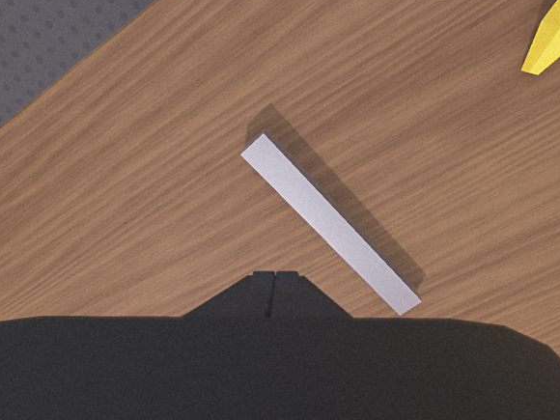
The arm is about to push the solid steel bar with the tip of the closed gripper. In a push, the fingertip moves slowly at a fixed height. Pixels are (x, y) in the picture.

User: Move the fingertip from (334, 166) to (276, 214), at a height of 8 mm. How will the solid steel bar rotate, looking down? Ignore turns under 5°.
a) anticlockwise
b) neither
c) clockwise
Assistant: a

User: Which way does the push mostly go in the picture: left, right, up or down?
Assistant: left
